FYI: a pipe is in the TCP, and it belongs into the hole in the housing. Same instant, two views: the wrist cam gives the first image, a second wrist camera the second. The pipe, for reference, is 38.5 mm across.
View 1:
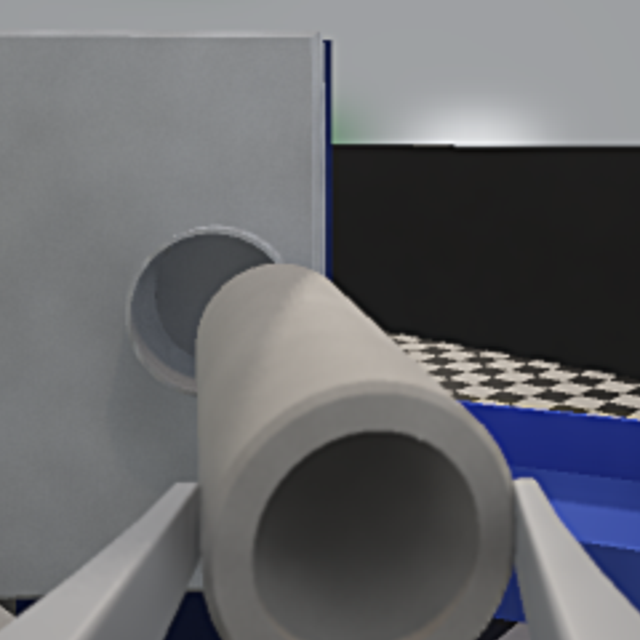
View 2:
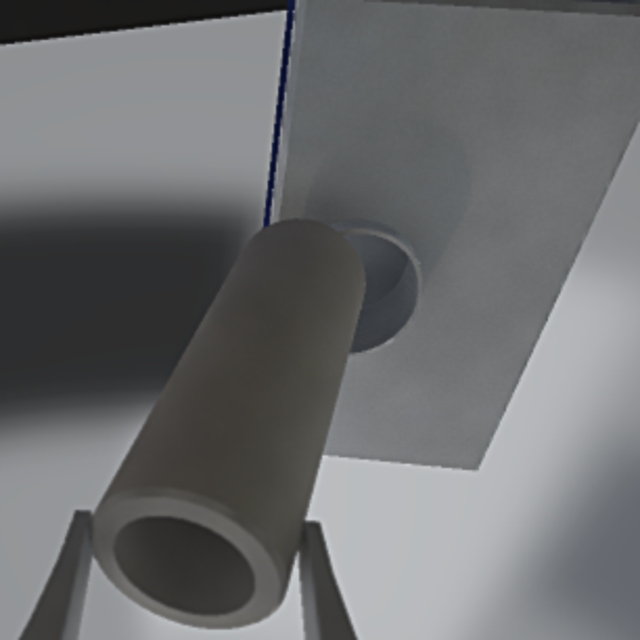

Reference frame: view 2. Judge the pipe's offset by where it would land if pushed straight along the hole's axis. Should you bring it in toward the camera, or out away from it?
Out away from it

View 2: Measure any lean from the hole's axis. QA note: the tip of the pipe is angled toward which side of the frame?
Right

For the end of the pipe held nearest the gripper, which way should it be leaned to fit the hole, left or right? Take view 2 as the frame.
right

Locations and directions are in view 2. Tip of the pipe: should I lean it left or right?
Left.

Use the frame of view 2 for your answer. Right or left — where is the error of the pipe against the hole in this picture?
Left

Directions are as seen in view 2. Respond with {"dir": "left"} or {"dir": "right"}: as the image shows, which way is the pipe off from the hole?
{"dir": "left"}
